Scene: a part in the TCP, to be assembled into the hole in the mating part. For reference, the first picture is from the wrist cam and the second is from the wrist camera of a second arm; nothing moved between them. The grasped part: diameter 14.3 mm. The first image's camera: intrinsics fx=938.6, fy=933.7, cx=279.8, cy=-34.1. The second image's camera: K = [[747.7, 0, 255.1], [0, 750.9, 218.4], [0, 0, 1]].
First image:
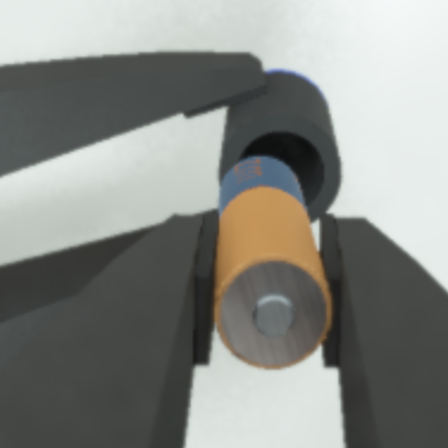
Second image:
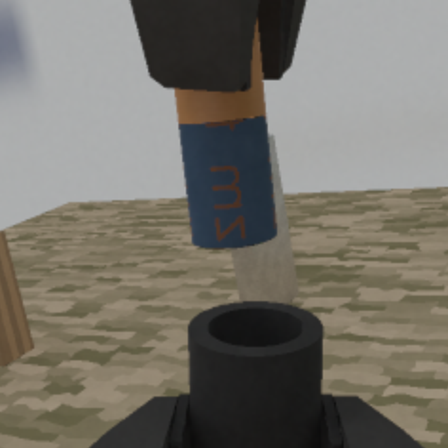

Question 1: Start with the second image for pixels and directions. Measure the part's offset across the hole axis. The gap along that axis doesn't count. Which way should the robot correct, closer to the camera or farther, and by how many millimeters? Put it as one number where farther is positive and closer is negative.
+2.9 mm
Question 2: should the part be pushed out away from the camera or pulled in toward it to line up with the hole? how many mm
pushed out away from the camera, 2.9 mm
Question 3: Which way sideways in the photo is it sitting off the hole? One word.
left
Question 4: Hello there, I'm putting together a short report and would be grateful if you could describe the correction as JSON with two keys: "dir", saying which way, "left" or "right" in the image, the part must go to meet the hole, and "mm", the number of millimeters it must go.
{"dir": "right", "mm": 3.4}
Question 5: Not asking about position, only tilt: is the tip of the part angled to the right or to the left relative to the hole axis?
right
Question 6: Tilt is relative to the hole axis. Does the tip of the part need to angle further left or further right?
Further left
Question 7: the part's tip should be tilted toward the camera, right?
no
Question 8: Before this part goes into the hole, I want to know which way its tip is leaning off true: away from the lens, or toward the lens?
Toward the lens
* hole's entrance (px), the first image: [280, 173]
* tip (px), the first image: [259, 196]
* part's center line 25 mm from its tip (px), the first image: [265, 244]
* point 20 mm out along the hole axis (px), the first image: [282, 216]
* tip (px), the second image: [235, 239]
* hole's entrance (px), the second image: [255, 326]
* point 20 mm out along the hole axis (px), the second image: [255, 216]
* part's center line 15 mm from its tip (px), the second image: [225, 149]
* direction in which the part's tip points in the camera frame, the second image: [0.10, 0.98, 0.19]
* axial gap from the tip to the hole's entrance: 16.8 mm
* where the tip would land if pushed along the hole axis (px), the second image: [236, 333]
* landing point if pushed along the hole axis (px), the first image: [260, 162]
